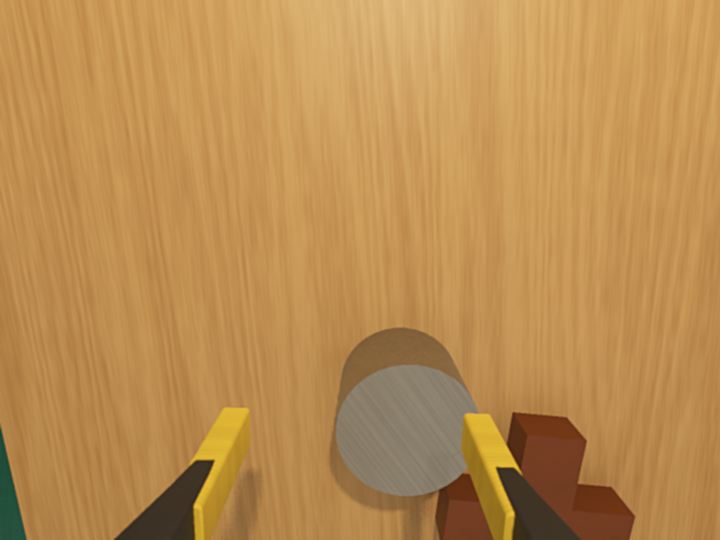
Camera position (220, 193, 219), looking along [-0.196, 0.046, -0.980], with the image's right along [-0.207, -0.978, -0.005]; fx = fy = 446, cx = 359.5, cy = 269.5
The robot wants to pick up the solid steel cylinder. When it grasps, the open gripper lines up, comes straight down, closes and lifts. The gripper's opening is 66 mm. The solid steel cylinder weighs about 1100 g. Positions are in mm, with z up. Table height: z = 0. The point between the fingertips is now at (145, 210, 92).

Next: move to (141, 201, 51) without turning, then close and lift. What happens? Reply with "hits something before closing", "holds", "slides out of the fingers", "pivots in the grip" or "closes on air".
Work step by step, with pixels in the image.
Open fingertips: (300, 376) and (463, 380)
Their height above the table: 51 mm
Way in: clear.
Between the pads: nothing. They close 4 mm short of it.
Answer: closes on air

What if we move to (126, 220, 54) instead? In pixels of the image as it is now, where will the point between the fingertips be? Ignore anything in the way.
(344, 425)

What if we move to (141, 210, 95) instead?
(359, 447)
